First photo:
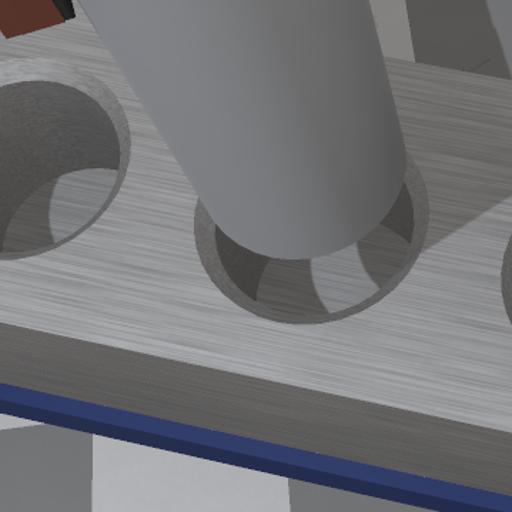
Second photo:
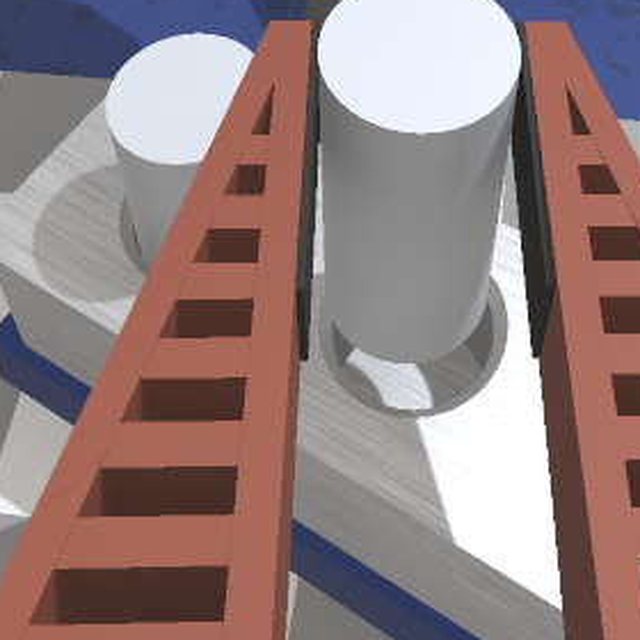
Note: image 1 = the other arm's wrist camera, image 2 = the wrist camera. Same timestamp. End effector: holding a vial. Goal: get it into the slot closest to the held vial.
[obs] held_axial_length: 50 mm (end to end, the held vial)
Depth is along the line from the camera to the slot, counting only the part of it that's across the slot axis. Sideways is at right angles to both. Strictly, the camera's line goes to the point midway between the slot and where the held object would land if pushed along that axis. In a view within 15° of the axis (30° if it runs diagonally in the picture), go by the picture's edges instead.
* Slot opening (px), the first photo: [311, 215]
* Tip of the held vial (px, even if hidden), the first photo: [304, 169]
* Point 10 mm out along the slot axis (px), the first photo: [293, 170]
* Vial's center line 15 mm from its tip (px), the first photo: [270, 88]
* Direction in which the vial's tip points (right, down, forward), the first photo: [0.05, 0.30, 0.95]
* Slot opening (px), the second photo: [413, 320]
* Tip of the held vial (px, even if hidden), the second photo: [406, 287]
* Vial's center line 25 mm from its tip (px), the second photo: [412, 182]
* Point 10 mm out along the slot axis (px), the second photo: [413, 284]
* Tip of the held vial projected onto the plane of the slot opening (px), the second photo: [405, 322]
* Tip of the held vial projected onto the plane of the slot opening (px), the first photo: [320, 211]
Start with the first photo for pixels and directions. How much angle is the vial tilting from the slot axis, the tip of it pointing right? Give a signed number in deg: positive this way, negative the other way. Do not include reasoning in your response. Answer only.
+1.4
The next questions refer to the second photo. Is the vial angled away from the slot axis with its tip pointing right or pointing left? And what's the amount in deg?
1.4 degrees left
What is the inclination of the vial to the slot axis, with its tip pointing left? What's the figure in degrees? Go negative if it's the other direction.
+1.4
